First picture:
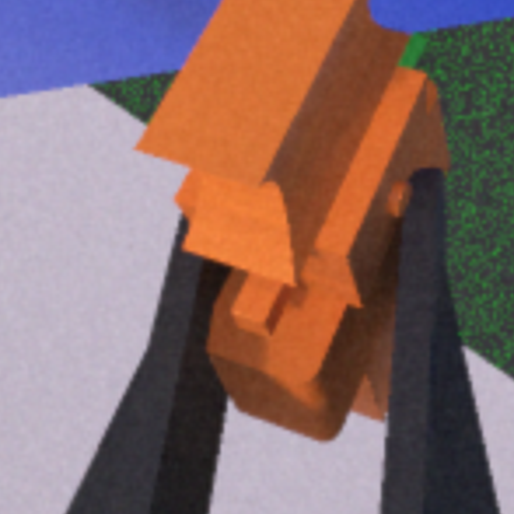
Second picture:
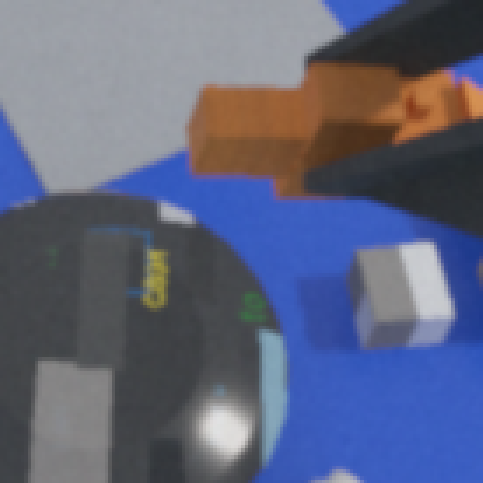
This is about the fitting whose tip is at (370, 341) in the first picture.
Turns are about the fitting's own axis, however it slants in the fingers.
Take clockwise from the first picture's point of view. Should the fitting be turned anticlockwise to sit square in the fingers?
yes
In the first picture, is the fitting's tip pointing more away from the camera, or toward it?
away
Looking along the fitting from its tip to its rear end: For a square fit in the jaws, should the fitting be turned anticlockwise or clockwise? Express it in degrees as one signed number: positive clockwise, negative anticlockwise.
19
